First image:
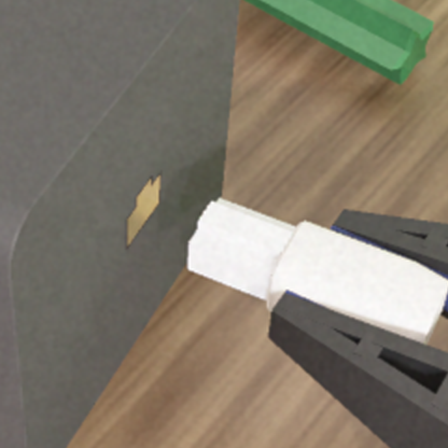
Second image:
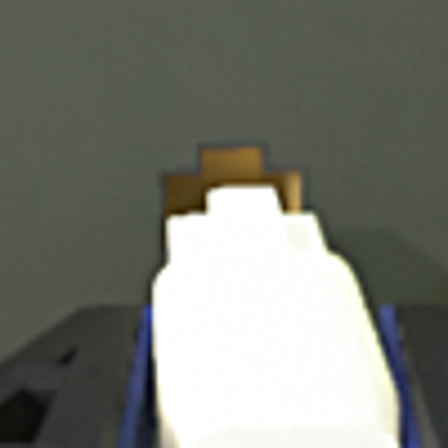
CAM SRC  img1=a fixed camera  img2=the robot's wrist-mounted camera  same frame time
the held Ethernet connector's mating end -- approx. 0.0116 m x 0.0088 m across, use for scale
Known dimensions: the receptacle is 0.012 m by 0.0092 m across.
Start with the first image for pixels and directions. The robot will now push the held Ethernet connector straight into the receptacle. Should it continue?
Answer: Yes. It's lined up and straight, so slide it straight in.
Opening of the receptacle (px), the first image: (143, 210)
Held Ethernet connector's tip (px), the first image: (202, 232)
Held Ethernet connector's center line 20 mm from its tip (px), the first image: (312, 275)
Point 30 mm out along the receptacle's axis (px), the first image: (305, 272)
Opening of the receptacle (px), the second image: (233, 210)
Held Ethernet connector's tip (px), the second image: (241, 253)
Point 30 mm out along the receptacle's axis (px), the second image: (259, 346)
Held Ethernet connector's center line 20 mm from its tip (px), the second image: (260, 354)
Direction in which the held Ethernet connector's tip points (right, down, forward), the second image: [-0.08, -0.45, 0.89]
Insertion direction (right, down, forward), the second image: [-0.08, -0.44, 0.89]
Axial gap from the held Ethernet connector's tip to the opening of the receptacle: 11.3 mm
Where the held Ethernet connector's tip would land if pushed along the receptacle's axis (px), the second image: (233, 210)
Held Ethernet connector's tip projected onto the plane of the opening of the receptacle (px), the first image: (143, 210)
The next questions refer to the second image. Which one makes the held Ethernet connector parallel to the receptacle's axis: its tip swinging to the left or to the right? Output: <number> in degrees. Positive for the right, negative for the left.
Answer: 0
